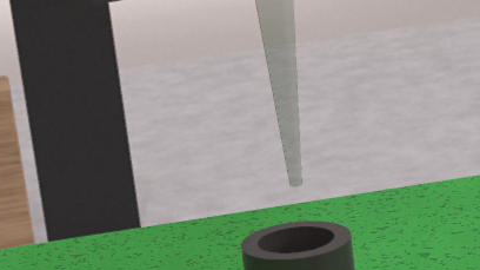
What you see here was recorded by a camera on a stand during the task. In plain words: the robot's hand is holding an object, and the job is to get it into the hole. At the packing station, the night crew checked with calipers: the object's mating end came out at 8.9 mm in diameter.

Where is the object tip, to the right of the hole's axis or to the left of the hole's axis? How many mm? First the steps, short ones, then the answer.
Bottom at (296, 184), hole at (295, 239)
Gap along the axis ≈ 7.9 mm
Pushed straight in, it lands at (302, 237)
Its miss has a component of 6.5 px to the right
Scale that way ≈ 7.02 px/mm
Offset = 6.5 / 7.02 = 0.9 mm
Answer: right, 0.9 mm
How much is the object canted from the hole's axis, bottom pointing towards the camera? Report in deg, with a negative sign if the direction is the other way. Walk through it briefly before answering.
If it were straight, the object would be seen about 73° from end-on
It's seen about 73° from end-on
Its top leans 73 - 73 = 0°
Answer: 0
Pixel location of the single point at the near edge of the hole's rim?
(297, 252)
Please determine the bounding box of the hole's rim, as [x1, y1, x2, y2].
[257, 226, 334, 253]
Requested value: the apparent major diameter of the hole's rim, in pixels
77 px
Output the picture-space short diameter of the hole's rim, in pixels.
26 px
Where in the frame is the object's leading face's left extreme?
(289, 185)
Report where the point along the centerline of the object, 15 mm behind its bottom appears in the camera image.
(284, 82)
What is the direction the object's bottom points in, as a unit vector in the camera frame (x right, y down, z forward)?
[0.12, 0.95, 0.29]
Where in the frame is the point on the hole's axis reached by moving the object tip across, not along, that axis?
(289, 186)
